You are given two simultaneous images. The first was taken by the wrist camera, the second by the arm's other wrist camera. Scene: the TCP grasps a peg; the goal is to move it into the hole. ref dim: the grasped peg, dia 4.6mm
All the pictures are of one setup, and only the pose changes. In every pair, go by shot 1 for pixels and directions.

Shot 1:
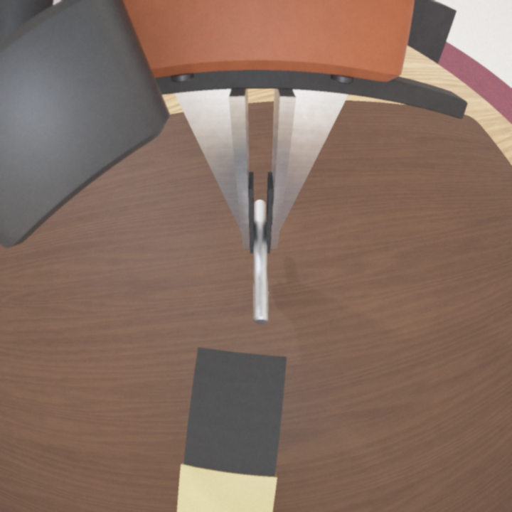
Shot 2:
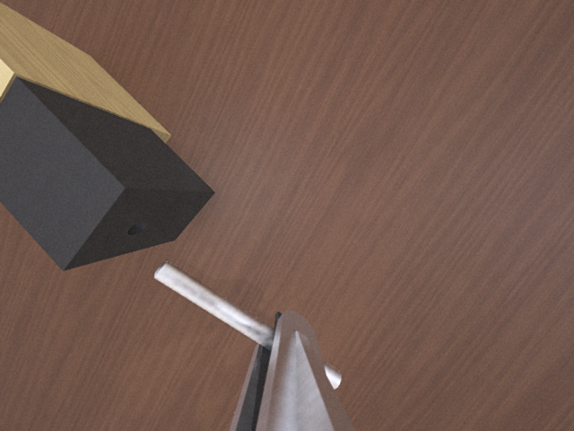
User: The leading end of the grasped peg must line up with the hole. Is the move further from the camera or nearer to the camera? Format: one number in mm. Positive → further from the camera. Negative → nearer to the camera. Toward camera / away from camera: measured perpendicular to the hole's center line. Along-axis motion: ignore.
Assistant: 0.8
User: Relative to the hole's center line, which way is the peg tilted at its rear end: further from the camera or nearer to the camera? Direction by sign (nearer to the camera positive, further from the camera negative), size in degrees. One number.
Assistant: -13
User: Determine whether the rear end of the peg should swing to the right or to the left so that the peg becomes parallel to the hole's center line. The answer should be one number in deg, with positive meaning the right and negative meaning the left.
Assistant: 5
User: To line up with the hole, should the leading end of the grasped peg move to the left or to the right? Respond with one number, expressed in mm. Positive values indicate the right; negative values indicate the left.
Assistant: -2.7
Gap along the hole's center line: 10.4 mm

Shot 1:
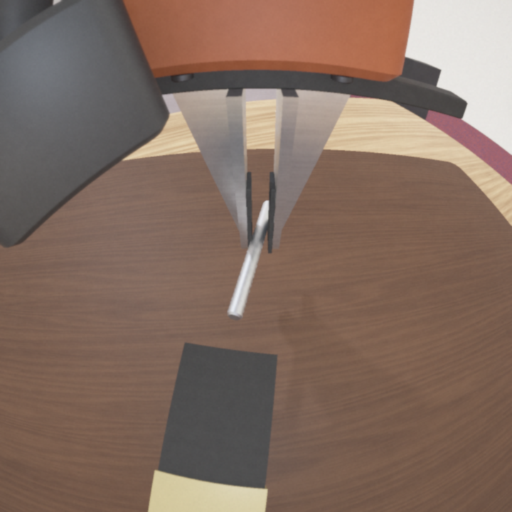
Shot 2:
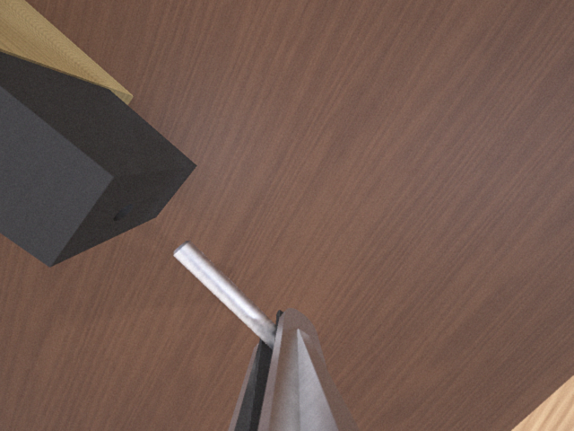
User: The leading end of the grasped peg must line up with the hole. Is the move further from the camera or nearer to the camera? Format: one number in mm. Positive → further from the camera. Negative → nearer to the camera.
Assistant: 0.4
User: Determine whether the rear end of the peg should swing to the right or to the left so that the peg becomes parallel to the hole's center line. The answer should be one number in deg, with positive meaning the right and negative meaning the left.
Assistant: -7
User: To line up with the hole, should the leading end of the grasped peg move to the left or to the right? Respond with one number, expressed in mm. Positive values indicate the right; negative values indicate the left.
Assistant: 2.4
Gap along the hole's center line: 13.5 mm
